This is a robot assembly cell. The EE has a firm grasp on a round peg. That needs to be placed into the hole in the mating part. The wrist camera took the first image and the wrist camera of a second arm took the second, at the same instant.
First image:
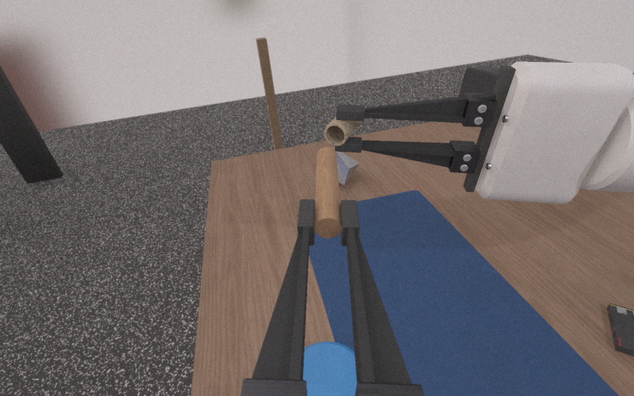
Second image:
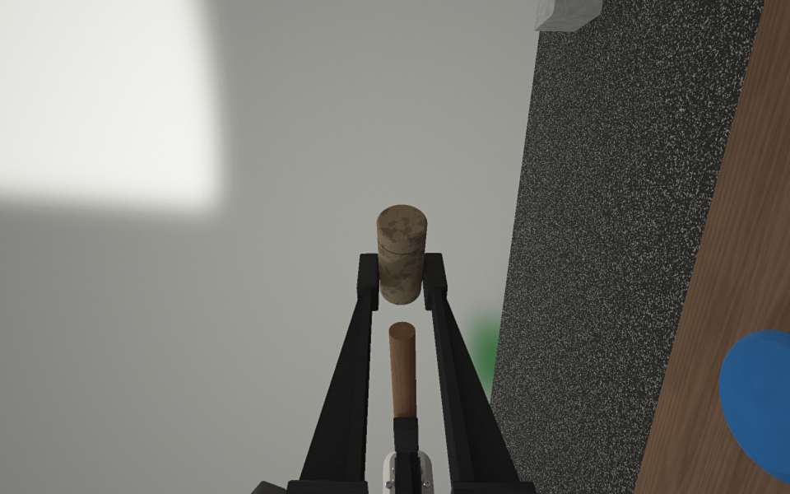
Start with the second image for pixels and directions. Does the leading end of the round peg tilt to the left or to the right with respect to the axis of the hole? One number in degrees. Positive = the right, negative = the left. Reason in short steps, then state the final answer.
Leading end at (402, 330)
50 mm back along its center line: (404, 402)
If it were straight, that would be at (400, 371)
The difference has a component of 4.4 px to the right
At about 1.84 px/mm, that's 4.4 / 1.84 = 2.4 mm
Its tail end leans asin(2.4 / 50) = 3° that way, so its leading end points to the left
=> -3

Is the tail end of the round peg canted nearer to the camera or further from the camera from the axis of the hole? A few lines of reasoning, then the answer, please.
Leading end at (402, 330)
50 mm back along its center line: (404, 402)
If it were straight, that would be at (400, 371)
The difference has a component of 32.7 px nearer to the camera
At about 1.84 px/mm, that's 32.7 / 1.84 = 17.8 mm
Its tail end leans asin(17.8 / 50) = 21° that way, so its leading end points further from the camera
=> nearer

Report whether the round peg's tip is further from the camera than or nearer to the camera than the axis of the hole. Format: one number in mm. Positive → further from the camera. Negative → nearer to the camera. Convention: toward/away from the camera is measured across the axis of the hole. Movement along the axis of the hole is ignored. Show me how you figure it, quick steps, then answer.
The second image: leading end at (402, 330), hole at (400, 287)
The first image: leading end at (326, 155), hole at (335, 135)
Let g be the gap along the axis, d the offset away from the second image's camera, and s the offset to the right in the second image
s ≈ 1.1 mm
In the second image it looks 19.8 mm out along the axis: 0.54 g - 0.84 d + 0.01 s = 19.8
In the first image it looks 12.8 mm out along the axis: 0.49 g + 0.53 d + 0.69 s = 12.8
Solving: g = 29.5 mm, d = -4.6 mm
=> -4.6
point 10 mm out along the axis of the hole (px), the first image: (330, 140)
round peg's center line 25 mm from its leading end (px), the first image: (327, 177)
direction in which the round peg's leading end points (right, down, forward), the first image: [0.04, -0.59, 0.80]
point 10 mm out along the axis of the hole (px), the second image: (400, 300)
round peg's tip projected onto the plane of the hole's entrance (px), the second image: (403, 297)
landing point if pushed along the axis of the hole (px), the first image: (341, 137)

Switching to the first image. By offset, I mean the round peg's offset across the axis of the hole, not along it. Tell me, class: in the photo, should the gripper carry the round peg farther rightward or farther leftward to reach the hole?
It should carry it farther leftward.

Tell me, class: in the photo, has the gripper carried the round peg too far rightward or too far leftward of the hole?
It has carried it too far rightward.

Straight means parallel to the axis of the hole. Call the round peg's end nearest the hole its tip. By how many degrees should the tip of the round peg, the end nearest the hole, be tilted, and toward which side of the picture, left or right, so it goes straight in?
21° to the right
